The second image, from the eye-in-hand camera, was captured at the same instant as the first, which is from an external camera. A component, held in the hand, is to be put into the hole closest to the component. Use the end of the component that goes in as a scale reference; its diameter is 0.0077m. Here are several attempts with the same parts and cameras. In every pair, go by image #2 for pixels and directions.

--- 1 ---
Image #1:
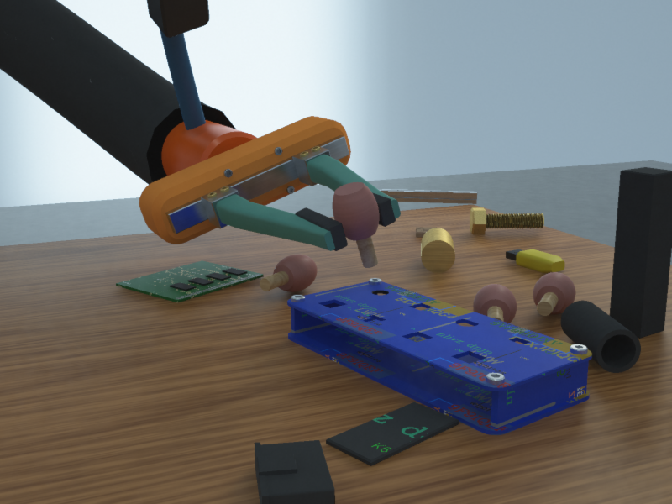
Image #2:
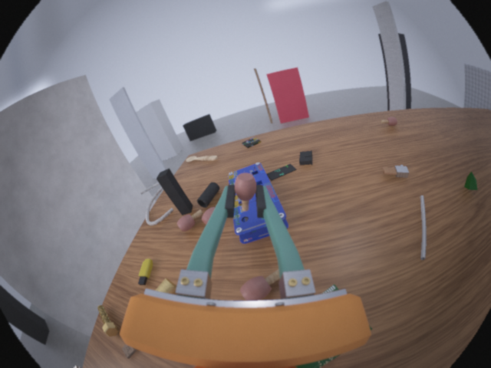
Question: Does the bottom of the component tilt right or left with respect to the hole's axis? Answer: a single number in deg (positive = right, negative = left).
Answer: -18
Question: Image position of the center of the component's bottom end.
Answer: (245, 208)
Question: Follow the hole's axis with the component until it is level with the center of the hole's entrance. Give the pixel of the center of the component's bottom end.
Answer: (249, 218)
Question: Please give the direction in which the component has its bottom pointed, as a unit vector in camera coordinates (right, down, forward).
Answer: [0.00, 0.84, 0.54]

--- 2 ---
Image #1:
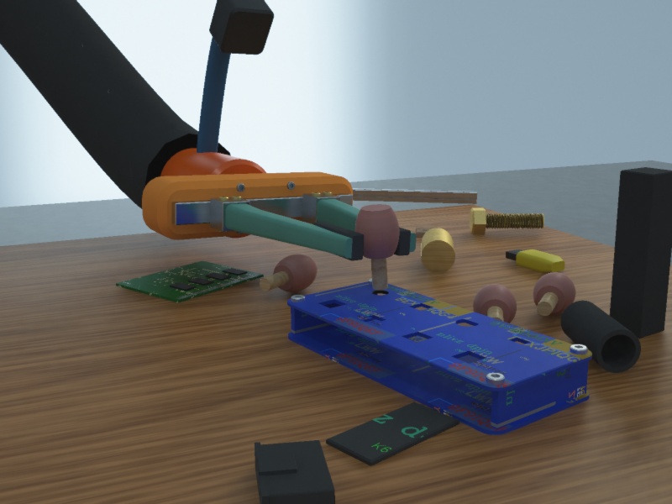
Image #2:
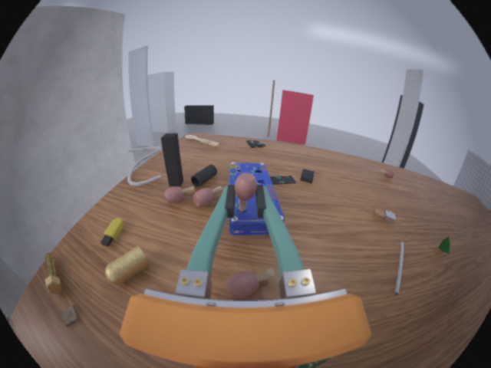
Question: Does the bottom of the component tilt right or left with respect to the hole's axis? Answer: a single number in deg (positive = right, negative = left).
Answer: -4
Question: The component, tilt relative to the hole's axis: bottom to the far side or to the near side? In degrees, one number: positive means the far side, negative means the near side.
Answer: 0
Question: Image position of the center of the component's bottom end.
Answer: (242, 208)
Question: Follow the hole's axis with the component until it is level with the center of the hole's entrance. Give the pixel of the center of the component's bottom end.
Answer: (242, 210)
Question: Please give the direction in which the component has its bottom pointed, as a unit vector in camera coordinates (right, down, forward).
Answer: [-0.13, 0.83, 0.55]

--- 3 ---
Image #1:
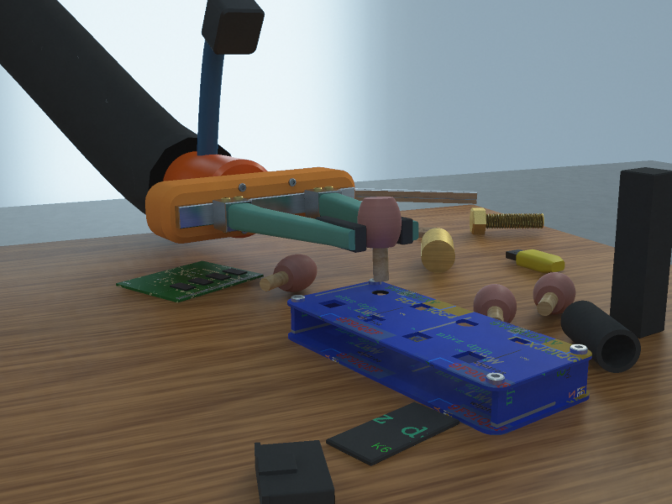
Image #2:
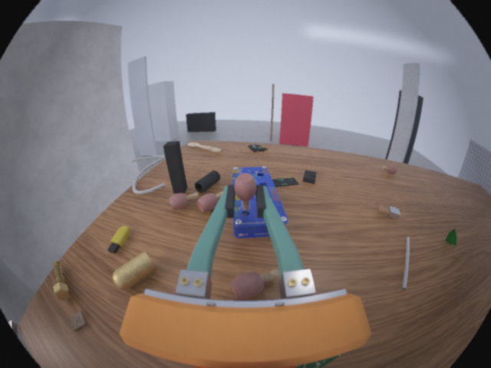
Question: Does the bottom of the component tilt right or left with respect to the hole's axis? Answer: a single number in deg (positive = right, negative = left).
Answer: 1
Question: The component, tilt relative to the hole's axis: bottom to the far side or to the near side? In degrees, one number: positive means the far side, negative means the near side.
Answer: 6
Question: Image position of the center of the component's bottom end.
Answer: (246, 208)
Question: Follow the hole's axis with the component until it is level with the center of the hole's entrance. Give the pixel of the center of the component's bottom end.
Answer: (246, 212)
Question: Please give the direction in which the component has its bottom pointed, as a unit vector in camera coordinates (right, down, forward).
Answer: [0.03, 0.80, 0.60]

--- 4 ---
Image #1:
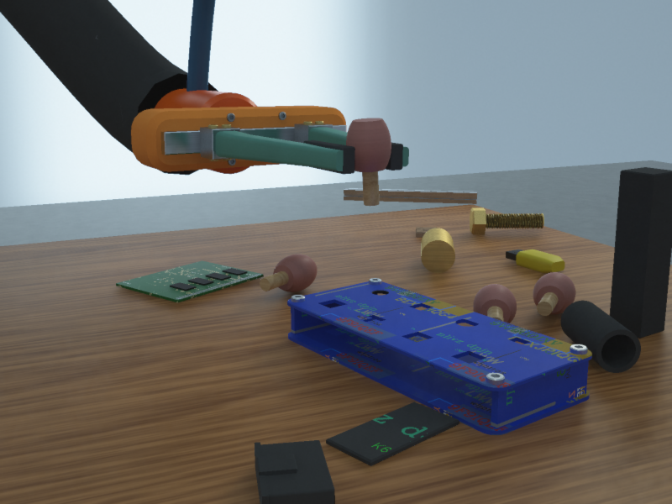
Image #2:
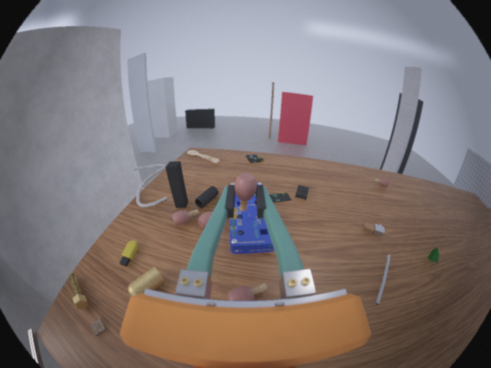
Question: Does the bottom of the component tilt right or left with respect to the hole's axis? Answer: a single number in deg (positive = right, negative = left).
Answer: -3
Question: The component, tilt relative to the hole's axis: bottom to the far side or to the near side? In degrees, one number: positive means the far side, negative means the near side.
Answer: 0
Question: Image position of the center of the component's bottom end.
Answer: (243, 208)
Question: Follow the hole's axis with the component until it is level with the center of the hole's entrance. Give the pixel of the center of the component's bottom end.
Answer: (243, 234)
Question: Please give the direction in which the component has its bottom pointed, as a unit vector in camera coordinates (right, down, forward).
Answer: [-0.08, 0.83, 0.55]
